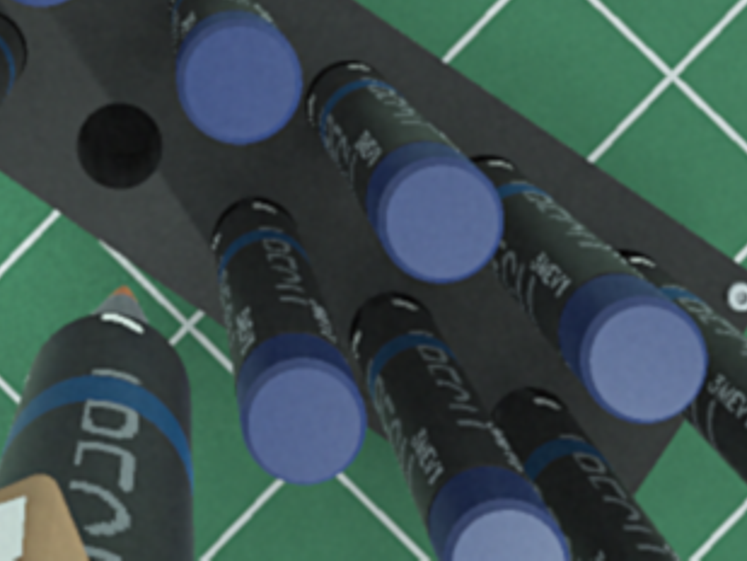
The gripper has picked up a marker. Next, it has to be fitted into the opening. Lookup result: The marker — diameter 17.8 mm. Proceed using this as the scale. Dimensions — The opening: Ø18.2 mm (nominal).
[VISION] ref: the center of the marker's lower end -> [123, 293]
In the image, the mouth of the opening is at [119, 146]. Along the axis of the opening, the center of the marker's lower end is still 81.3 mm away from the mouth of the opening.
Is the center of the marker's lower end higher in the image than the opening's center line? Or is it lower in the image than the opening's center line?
Higher

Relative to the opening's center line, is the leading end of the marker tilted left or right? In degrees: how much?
1° right

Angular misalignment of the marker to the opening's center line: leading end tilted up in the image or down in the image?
Down

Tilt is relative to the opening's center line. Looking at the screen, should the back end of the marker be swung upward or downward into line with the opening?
downward

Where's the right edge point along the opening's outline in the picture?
[162, 146]

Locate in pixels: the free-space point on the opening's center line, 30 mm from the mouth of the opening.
[114, 189]

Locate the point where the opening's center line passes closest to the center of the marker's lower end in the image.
[100, 302]

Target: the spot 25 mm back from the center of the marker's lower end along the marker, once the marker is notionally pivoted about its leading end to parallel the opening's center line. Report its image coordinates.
[117, 380]

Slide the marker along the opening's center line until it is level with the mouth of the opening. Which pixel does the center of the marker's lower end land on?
[134, 140]
